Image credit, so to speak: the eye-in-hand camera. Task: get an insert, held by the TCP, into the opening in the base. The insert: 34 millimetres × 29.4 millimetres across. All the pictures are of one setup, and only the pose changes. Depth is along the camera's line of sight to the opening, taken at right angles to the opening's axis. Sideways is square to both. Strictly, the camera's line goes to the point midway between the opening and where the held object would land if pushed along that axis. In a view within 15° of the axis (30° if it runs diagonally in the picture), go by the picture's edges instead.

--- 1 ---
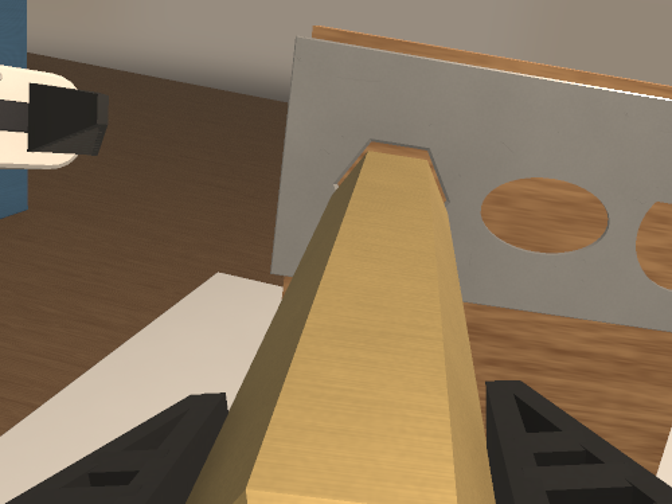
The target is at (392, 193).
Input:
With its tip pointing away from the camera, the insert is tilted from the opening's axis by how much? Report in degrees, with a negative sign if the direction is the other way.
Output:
0
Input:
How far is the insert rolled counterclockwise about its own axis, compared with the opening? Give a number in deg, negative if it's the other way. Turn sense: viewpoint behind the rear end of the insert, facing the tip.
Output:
0
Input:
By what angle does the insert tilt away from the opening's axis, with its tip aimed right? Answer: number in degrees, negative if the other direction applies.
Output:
0
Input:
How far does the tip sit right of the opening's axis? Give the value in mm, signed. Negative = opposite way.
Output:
-0.1
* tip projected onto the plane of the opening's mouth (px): (391, 193)

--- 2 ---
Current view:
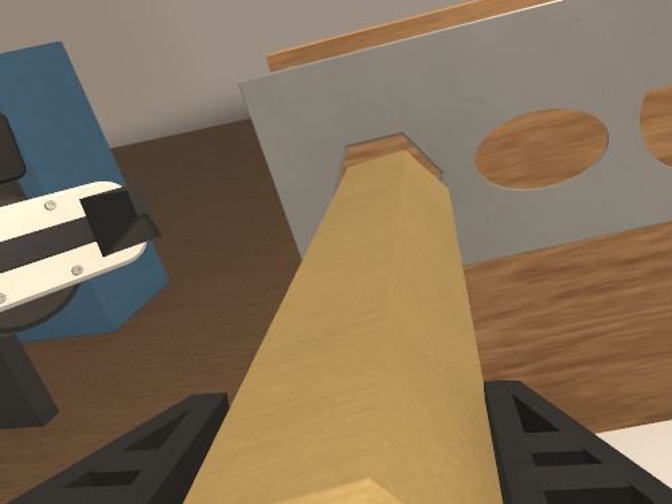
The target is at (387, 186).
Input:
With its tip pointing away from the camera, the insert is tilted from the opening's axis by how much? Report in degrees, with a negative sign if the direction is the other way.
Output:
5
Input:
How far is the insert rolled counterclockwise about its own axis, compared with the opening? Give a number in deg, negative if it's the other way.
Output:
3
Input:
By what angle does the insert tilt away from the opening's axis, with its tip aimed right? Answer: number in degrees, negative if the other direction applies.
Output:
-1
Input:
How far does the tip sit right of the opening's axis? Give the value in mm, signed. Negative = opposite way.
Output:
2.7
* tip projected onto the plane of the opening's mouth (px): (395, 189)

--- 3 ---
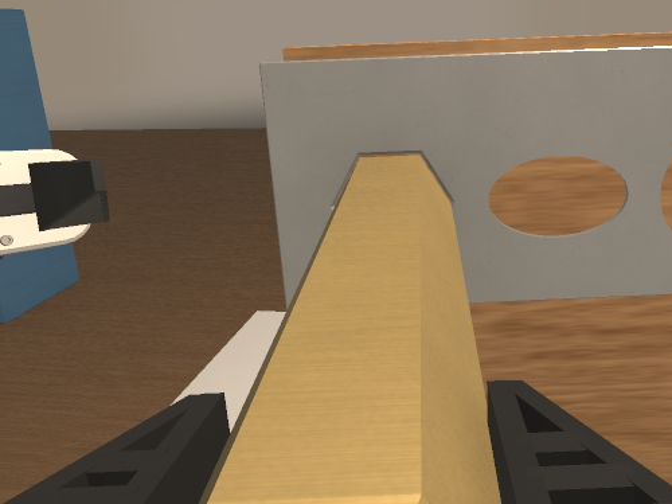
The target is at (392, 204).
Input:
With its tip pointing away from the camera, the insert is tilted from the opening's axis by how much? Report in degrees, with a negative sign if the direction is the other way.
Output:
0
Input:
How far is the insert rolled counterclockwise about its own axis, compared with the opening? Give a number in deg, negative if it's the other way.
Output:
0
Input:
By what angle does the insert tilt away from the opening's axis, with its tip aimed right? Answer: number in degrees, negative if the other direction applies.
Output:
0
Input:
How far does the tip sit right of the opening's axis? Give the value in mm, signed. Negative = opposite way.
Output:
0.0
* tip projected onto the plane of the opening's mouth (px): (392, 204)

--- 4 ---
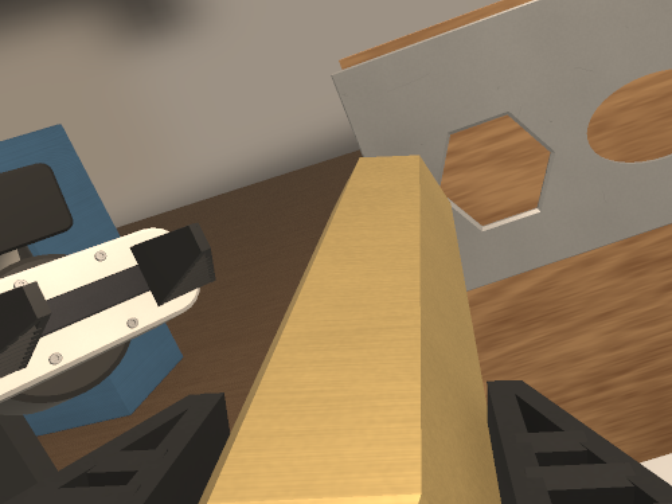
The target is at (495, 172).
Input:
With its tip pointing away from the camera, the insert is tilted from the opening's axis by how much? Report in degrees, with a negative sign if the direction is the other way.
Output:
0
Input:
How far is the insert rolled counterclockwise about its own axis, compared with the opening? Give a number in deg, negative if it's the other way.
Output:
-17
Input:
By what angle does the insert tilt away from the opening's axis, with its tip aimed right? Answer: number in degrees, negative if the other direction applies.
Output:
0
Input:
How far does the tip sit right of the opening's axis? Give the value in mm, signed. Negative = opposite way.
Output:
-30.9
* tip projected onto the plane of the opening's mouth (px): (392, 203)

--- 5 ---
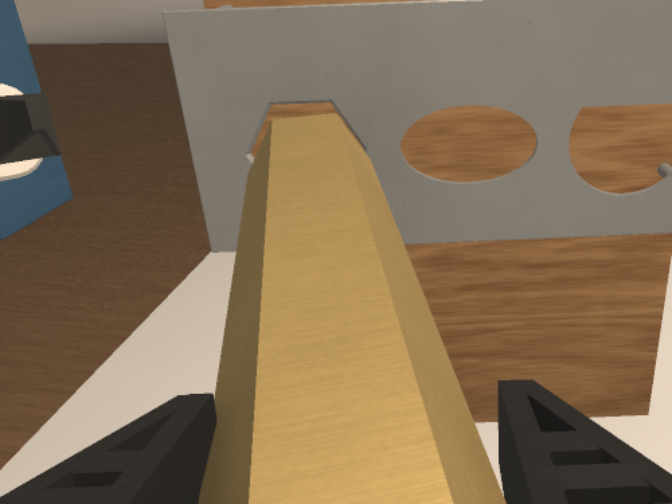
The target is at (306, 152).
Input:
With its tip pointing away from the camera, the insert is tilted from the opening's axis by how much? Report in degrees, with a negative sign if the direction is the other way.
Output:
6
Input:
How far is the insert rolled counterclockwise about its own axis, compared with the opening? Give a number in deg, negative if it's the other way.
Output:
0
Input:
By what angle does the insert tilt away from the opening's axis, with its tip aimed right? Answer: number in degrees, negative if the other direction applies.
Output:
-10
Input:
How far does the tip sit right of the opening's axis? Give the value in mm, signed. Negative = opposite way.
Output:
2.5
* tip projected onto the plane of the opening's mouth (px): (316, 151)

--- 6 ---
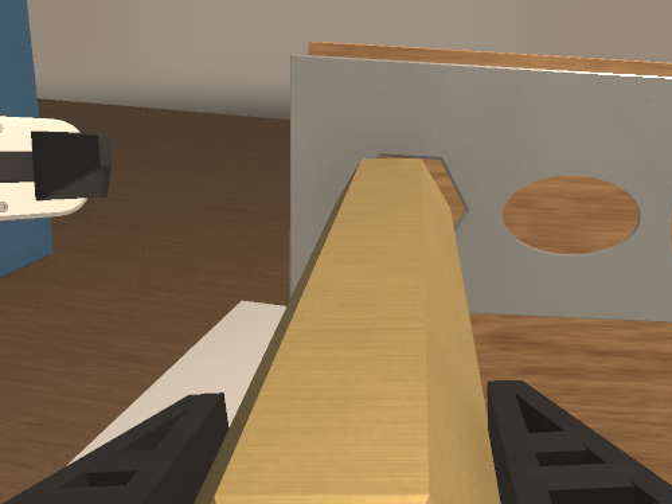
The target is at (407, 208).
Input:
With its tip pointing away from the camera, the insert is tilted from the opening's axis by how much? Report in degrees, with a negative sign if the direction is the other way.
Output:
0
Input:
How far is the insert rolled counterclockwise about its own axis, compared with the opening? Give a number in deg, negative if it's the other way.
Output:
3
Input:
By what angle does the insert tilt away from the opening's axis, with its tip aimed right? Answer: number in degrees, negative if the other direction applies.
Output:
0
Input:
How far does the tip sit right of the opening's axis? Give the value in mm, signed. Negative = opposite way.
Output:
-4.6
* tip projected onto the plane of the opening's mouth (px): (392, 206)

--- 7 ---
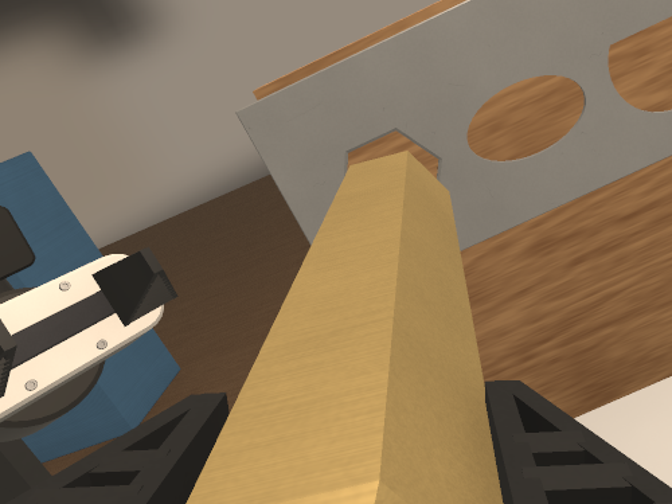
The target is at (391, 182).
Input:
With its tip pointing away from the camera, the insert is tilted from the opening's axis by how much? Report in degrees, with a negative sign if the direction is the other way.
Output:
1
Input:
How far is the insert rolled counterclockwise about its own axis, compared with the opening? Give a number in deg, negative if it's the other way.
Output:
-10
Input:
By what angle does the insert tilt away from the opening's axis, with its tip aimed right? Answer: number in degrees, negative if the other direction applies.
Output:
3
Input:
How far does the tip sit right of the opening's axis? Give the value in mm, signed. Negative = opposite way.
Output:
0.0
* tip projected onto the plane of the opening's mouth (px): (392, 182)

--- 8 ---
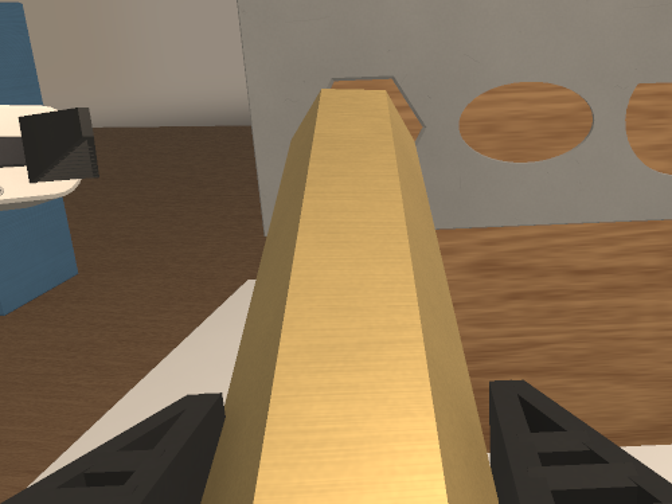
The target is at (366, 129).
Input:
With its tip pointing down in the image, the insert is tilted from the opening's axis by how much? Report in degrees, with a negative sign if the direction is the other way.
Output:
-12
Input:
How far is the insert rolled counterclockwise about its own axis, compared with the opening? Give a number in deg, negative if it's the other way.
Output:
-5
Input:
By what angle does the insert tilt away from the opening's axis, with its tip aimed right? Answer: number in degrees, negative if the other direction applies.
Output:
-5
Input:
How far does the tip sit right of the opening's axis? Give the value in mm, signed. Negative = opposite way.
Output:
-2.2
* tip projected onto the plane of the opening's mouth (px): (358, 130)
